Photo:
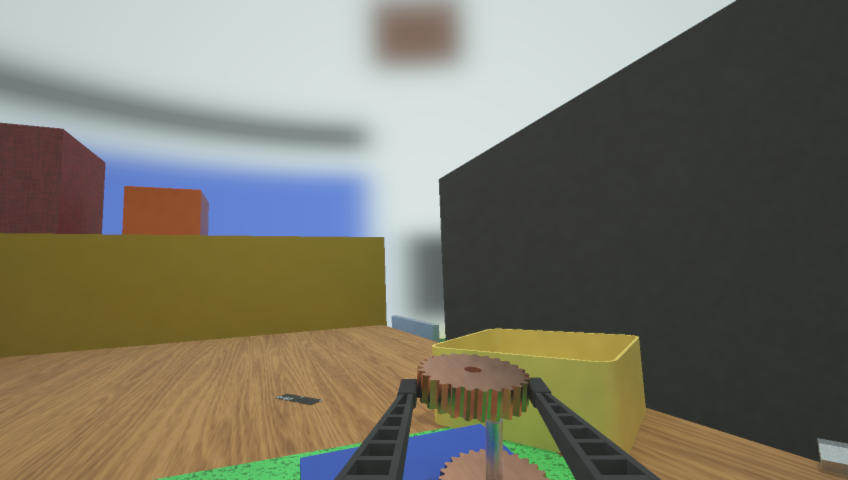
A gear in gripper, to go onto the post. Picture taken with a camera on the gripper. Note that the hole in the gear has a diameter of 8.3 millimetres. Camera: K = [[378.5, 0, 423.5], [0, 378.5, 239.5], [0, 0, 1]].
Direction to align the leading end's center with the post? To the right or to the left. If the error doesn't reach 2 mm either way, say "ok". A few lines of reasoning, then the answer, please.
Leading end at x=471, y=396, post at x=494, y=420
Gap along the axis ≈ 11.3 mm
Pushed straight on, it lands at x=471, y=420
Its miss has a component of 22.8 px to the left
Scale that way ≈ 2.16 px/mm
Offset = 22.8 / 2.16 = 10.6 mm
=> Right

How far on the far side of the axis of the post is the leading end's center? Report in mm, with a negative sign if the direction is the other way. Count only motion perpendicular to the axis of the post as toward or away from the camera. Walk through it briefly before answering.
Leading end at x=471, y=396, post at x=494, y=420
Gap along the axis ≈ 11.3 mm
Pushed straight on, it lands at x=471, y=420
Its miss has a component of 1.7 px nearer to the camera
Scale that way ≈ 0.98 px/mm
Offset = 1.7 / 0.98 = 1.7 mm
=> -1.7
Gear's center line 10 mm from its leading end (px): x=472, y=374
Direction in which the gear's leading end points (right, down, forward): [-0.06, 1.00, -0.01]
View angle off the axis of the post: 65 degrees
